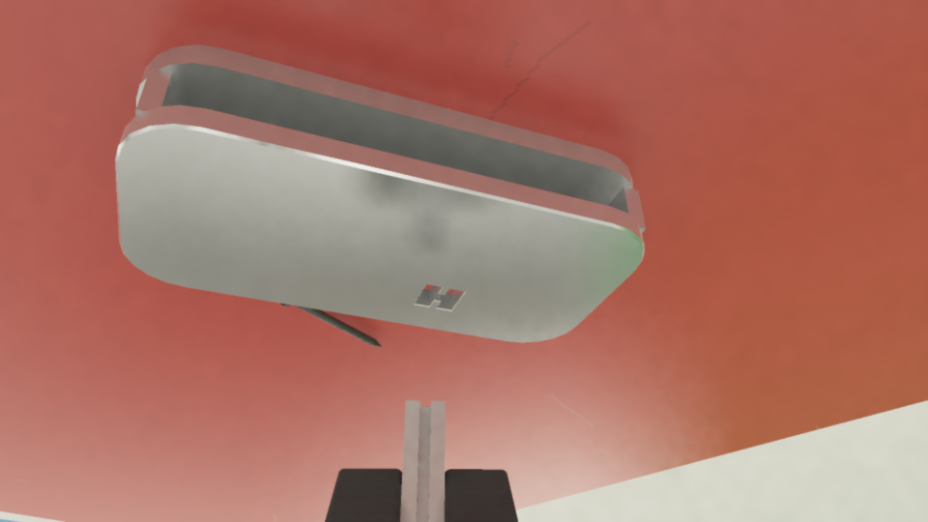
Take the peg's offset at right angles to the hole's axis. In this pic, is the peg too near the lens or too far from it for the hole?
Too far
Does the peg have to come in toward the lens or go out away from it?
in
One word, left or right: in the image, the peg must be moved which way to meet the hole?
right
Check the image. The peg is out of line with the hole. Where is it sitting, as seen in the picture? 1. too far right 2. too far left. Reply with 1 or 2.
2
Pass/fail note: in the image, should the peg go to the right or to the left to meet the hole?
To the right
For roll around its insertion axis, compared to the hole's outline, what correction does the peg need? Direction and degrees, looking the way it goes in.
Clockwise 18°
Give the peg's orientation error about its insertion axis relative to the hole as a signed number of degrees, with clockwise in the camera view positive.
-18°
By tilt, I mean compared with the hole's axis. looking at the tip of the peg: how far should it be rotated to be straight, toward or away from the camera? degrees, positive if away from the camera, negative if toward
-2°
